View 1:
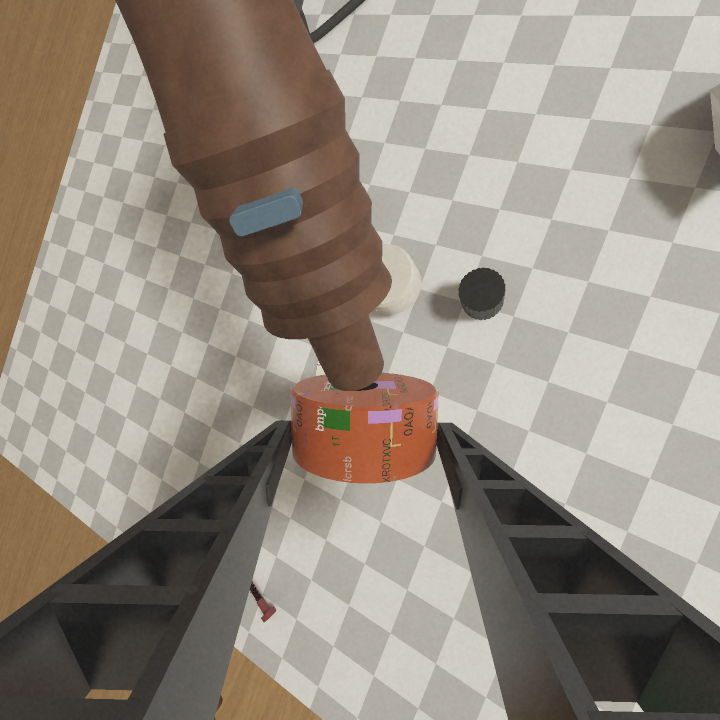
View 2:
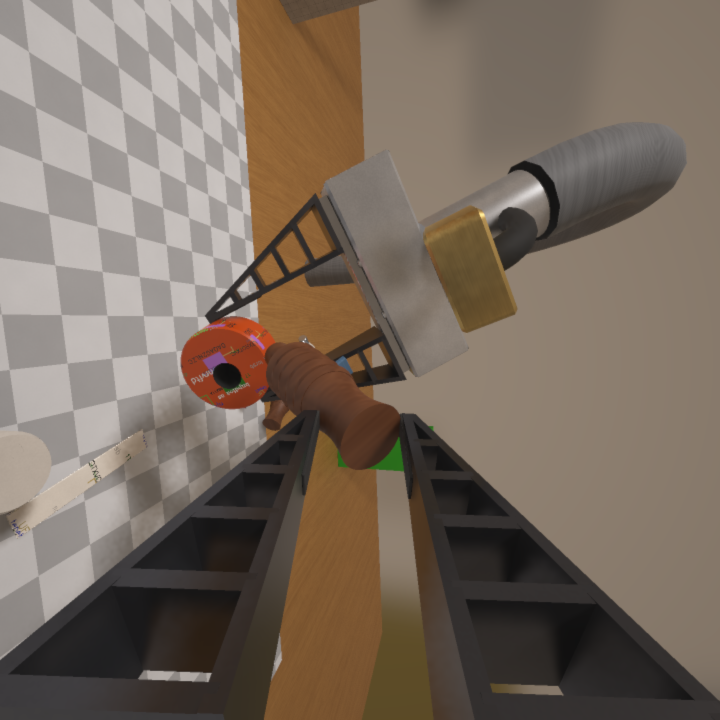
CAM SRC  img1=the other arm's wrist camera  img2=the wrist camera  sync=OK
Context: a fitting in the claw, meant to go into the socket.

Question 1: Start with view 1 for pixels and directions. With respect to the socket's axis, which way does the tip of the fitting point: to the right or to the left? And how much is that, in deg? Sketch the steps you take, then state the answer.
Tip at (356, 370)
50 mm back along its center line: (265, 148)
If it were straight, that would be at (357, 152)
The difference has a component of 77.0 px to the left
At about 5.2 px/mm, that's 77.0 / 5.2 = 14.8 mm
Its back end leans asin(14.8 / 50) = 17° that way, so its tip points to the right
So: right, 17°

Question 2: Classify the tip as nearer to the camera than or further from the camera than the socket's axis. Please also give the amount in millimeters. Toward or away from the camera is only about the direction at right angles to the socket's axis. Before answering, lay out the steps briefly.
View 1: tip at (356, 370), socket at (355, 385)
View 2: tip at (277, 355), socket at (227, 376)
Let g be the gap along the axis, d the offset away from view 1's camera, and s the offset to the right in view 1
s ≈ 0.3 mm
In view 1 it looks 3.6 mm out along the axis: 0.97 g + 0.24 d = 3.6
In view 2 it looks -24.1 mm out along the axis: 0.53 g + 0.8 d - 0.27 s = -24.1
Solving: g = 13.3 mm, d = -38.9 mm
So: nearer, 38.9 mm

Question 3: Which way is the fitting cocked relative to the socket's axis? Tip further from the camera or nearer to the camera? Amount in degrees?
further, 31°
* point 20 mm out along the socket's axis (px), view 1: (355, 329)
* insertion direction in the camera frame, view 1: [-0.01, 0.99, 0.17]
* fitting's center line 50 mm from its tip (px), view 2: (322, 394)
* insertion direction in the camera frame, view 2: [0.02, -0.37, 0.93]
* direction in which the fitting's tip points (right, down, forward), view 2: [-0.55, -0.34, 0.76]
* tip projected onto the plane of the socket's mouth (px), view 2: (282, 346)
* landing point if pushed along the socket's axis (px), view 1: (355, 420)

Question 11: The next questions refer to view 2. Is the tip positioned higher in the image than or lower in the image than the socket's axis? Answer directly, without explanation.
higher

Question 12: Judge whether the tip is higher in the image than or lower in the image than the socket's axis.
higher
